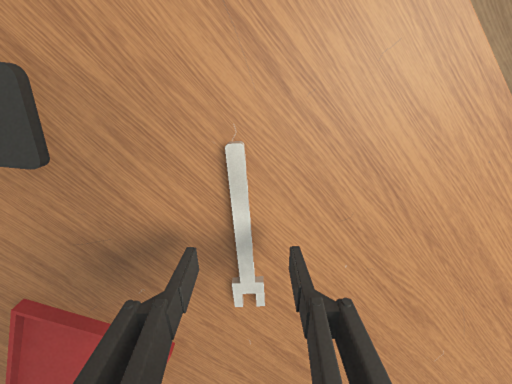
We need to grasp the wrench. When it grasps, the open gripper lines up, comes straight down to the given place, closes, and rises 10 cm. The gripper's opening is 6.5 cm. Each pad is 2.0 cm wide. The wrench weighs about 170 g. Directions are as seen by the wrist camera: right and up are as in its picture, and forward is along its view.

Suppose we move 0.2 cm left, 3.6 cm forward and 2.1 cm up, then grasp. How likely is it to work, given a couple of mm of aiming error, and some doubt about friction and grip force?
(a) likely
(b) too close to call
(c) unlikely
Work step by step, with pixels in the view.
Open fingertips: [205, 222] and [280, 221]
Their height above the table: 0.5 cm
Way in: clear.
The fingers overlap it by 0.3 cm from their tips.
Width at the pads: 1.4 cm
Once gripped, the pads press on it head-on.
Weight: about 170 g
Center of mass: [244, 243], 2.3 cm horizontally from the middle of where it's gripped
The pads can hold that.
Answer: a
